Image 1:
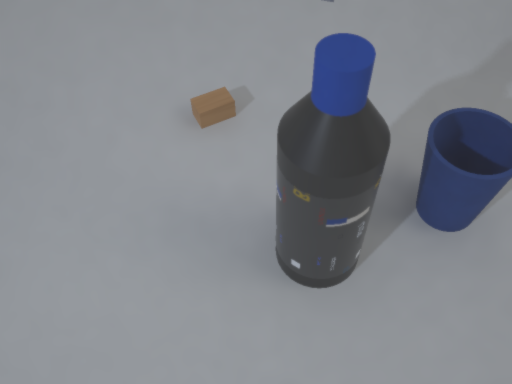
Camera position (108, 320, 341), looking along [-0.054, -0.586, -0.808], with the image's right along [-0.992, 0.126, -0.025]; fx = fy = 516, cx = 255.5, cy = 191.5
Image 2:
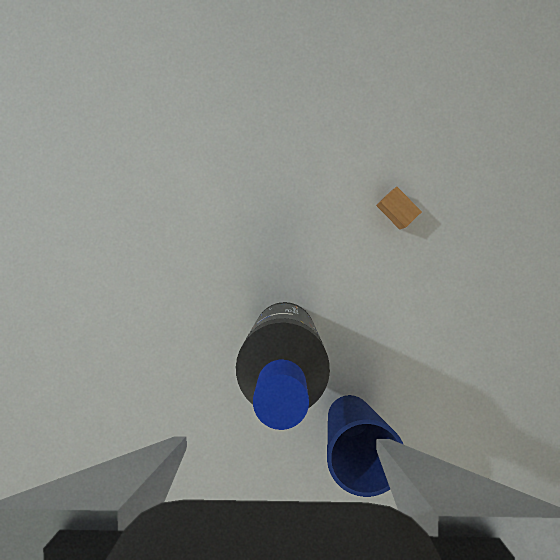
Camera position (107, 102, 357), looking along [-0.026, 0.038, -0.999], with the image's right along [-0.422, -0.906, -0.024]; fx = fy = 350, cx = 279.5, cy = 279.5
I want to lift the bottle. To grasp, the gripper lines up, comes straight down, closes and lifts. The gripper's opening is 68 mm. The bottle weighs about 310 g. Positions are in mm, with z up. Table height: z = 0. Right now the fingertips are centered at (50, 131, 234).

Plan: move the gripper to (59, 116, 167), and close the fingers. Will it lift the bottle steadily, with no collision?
No.
